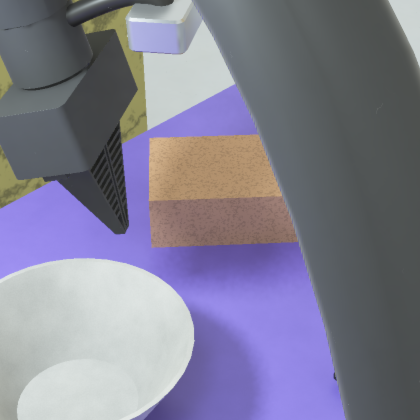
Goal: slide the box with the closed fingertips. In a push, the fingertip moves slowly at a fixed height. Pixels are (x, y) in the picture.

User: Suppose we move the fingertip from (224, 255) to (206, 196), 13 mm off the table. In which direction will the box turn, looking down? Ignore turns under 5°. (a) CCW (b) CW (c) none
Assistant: b

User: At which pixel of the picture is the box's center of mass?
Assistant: (237, 188)

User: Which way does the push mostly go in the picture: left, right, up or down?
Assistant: up
